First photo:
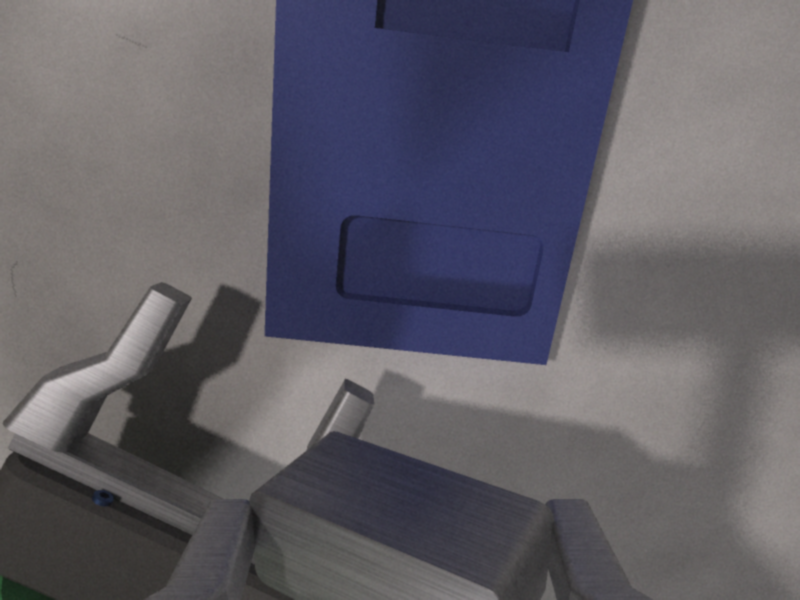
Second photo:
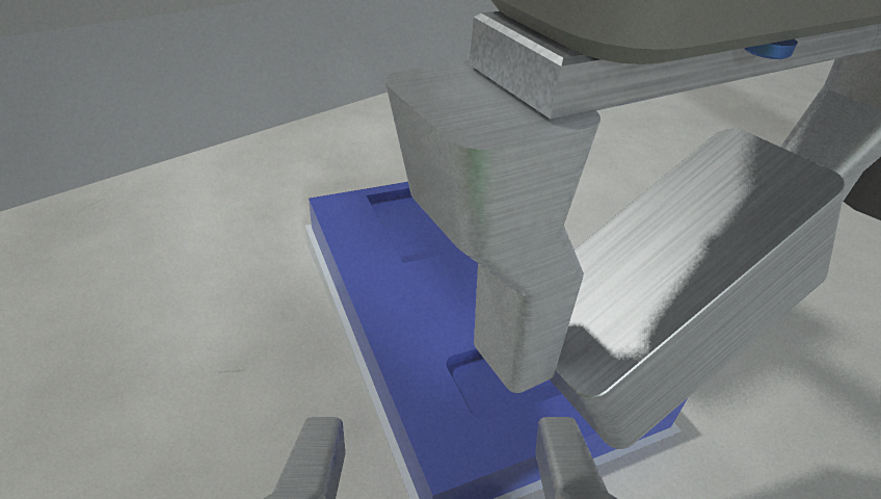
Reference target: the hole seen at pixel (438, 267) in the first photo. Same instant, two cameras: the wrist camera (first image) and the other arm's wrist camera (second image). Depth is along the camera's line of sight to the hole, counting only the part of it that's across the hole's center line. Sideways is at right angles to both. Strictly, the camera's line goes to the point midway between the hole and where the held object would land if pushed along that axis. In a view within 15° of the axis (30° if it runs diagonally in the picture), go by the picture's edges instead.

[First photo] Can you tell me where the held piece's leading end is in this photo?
[428, 508]
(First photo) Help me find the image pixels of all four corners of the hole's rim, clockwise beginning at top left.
[341, 213], [546, 236], [528, 318], [334, 297]
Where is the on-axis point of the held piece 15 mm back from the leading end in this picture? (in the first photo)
[393, 551]
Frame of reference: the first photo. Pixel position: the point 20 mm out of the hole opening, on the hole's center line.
[443, 296]
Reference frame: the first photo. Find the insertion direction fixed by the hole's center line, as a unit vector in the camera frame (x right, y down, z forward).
[0.00, -0.40, 0.91]
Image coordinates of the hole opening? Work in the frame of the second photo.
[539, 363]
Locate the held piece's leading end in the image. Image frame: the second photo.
[679, 322]
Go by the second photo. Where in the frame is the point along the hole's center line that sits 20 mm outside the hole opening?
[552, 318]
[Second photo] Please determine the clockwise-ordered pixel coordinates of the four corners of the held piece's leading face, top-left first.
[539, 369], [730, 209], [836, 270], [618, 457]
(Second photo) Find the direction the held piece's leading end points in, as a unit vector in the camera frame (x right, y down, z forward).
[0.40, 0.56, 0.72]
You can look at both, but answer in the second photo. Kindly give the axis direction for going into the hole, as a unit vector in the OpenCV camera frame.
[-0.07, 0.77, 0.63]
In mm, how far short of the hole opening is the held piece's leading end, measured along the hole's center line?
54.0 mm
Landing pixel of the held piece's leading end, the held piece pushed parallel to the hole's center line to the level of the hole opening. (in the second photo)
[608, 465]
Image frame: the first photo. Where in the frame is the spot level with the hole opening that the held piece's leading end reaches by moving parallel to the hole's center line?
[420, 380]
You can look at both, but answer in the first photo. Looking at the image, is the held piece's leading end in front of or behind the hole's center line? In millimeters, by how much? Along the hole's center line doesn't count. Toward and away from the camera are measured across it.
34.6 mm behind
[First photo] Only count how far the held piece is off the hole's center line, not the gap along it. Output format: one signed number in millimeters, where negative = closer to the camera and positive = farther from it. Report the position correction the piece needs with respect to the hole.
-34.6
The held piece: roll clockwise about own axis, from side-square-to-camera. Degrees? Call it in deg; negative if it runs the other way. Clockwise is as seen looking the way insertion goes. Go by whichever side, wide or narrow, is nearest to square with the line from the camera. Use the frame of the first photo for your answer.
-29
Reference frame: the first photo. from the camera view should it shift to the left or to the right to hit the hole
to the right
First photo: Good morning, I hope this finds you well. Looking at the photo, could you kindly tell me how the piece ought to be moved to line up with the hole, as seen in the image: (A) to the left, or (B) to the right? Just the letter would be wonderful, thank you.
B
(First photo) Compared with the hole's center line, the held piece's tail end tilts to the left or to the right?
left
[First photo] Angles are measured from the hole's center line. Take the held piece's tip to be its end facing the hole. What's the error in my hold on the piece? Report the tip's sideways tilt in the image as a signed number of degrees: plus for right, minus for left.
30°
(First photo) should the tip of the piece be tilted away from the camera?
no
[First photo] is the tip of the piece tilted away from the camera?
yes
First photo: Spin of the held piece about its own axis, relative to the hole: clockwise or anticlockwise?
anticlockwise
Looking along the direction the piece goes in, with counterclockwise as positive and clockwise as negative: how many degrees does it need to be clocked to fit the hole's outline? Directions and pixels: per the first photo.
-7°
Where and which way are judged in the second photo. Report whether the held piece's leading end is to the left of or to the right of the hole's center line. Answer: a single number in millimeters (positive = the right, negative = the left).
26.9
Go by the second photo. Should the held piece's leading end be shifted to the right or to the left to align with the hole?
left
